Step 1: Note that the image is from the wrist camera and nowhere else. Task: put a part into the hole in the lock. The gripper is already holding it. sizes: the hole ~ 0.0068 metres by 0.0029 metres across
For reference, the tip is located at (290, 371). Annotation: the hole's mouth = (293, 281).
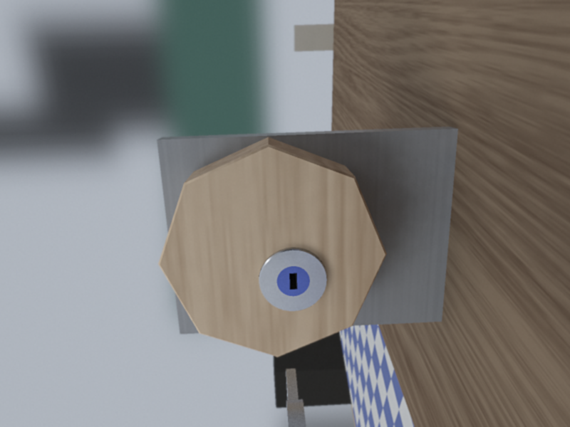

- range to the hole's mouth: 16.3 cm
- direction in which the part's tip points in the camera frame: [-0.04, -0.29, 0.96]
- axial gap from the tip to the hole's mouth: 44 mm
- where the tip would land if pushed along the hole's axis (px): (284, 297)
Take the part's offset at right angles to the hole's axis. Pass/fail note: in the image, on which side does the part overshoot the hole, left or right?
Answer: Left
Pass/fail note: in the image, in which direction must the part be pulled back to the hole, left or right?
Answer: Right
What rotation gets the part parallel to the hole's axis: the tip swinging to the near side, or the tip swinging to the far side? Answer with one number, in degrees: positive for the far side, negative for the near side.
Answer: 0
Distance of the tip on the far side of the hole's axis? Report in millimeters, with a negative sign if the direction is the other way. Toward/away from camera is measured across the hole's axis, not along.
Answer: 6
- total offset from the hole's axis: 7 mm
